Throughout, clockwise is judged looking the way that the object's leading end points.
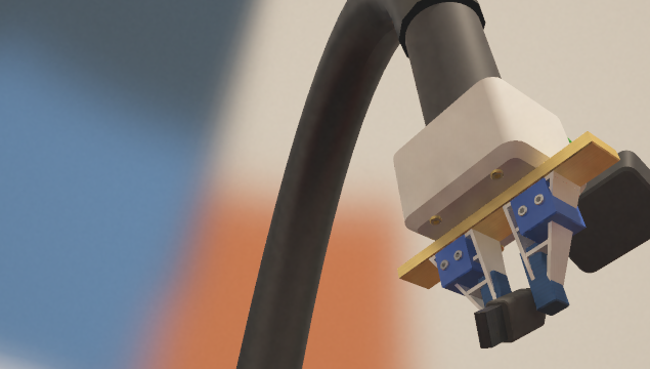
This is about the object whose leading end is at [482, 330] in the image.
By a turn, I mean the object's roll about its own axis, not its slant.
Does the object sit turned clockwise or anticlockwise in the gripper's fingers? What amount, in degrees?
23 degrees anticlockwise

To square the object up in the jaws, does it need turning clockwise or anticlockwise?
Clockwise

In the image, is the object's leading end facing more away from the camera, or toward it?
Toward
